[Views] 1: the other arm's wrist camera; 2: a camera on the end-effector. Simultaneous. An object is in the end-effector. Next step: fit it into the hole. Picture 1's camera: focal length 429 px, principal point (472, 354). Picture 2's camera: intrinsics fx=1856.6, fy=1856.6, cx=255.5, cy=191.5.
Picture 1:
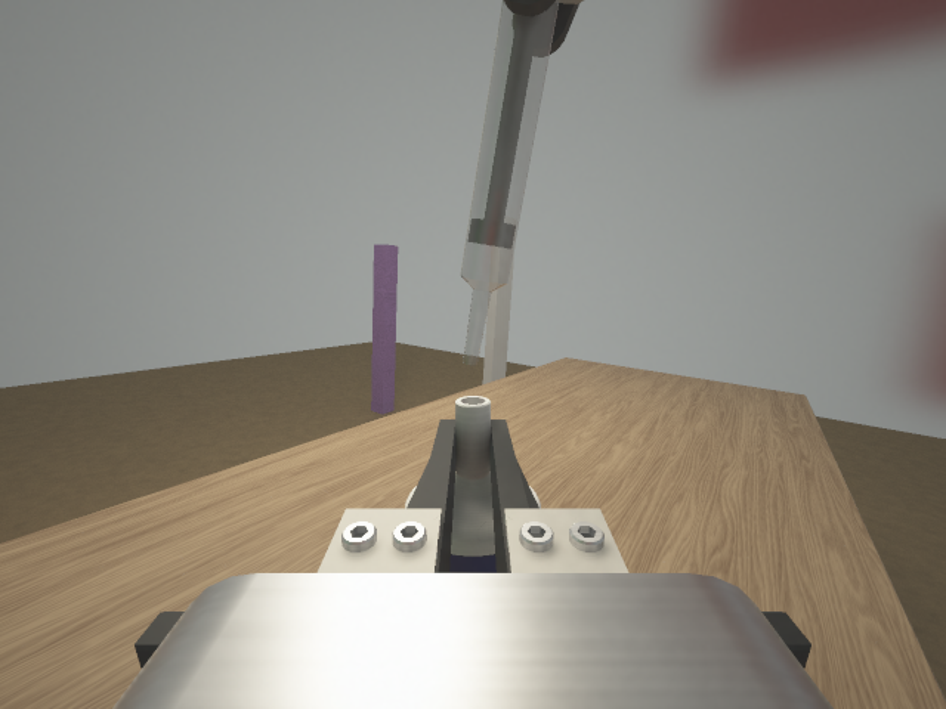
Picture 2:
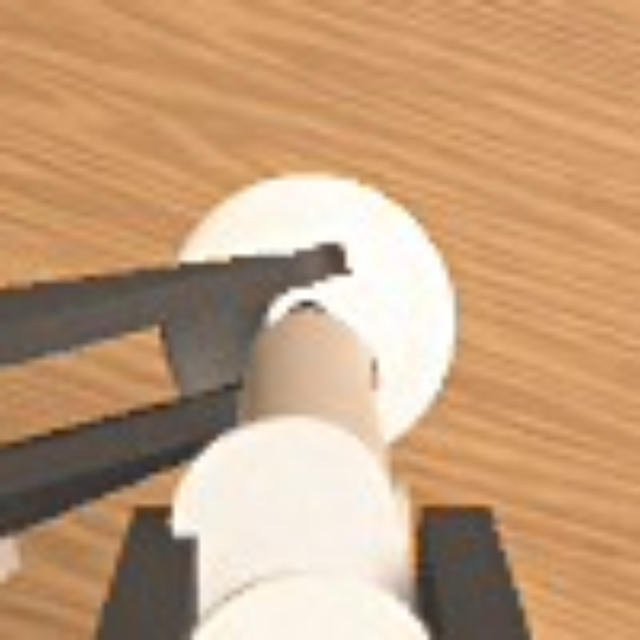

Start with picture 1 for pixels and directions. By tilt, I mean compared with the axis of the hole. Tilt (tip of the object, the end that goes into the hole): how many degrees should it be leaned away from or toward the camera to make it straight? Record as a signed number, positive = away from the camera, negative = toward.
-2.6°
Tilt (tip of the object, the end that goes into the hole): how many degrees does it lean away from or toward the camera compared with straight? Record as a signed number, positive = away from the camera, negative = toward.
2.6°
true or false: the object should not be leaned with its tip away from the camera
true
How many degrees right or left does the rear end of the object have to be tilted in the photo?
9.3° left.
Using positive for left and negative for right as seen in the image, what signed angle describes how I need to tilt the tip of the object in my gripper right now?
-9.3°
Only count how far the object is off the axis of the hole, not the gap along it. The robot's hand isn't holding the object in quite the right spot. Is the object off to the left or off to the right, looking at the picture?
It's off to the left.
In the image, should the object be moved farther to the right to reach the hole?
Yes
